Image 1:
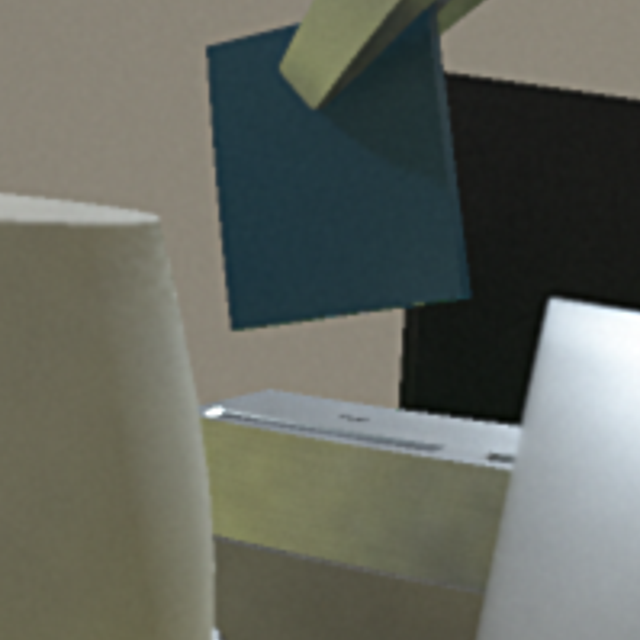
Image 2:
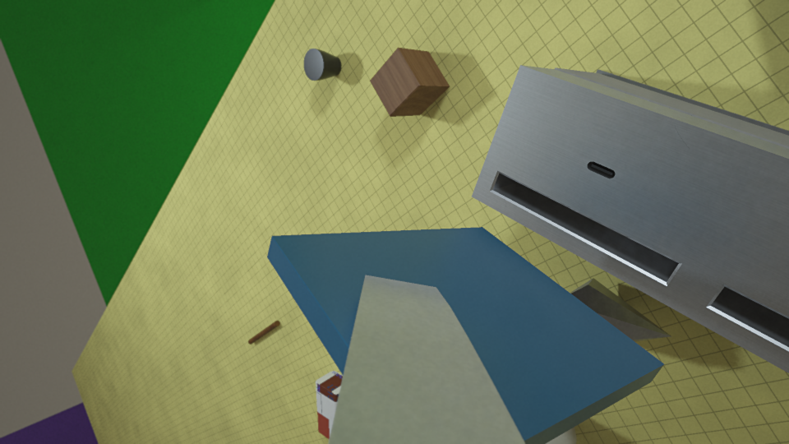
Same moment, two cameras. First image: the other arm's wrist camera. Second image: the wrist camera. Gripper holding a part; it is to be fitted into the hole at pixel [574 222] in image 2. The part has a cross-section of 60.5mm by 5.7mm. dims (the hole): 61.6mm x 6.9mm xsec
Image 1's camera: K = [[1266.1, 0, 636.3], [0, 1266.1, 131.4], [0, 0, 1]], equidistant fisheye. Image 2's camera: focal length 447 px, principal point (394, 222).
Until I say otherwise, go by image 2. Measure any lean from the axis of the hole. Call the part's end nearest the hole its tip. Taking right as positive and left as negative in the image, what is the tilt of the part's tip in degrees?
11.6°

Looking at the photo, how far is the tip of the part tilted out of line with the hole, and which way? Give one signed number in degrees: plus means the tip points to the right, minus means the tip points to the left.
11.6°

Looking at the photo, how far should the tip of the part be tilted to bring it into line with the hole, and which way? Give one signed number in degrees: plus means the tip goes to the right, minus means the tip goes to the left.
-11.6°

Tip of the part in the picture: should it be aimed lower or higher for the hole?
higher

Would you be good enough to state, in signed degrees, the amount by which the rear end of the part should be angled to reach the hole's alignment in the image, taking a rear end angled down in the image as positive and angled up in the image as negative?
+8.5°

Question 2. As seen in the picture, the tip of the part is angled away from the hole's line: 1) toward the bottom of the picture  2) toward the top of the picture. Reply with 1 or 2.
1

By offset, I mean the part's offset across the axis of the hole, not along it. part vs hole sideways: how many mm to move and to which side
6 mm, left

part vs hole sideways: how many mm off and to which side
6 mm, right

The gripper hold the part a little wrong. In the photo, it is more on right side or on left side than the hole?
Right side

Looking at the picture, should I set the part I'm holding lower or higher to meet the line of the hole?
higher

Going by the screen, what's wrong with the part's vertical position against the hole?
It's low

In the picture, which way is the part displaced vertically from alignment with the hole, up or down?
Down
